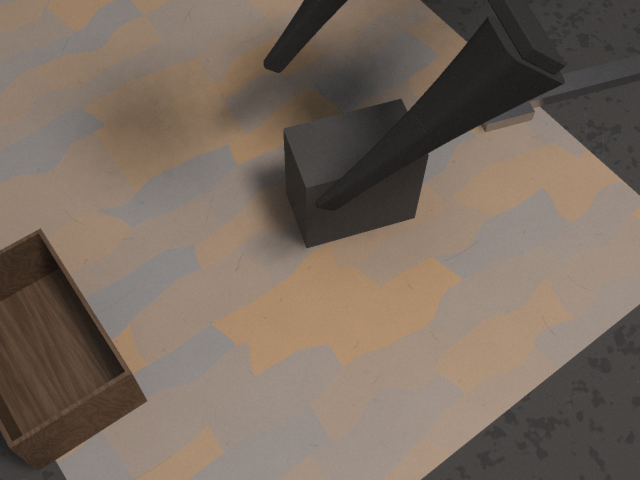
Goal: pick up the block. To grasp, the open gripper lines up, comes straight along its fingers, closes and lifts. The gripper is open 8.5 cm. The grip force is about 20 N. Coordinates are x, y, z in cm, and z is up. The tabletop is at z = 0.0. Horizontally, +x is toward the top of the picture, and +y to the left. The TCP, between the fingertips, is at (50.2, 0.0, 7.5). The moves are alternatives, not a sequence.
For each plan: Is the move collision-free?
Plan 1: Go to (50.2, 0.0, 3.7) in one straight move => Yes
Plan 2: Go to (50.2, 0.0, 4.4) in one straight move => Yes
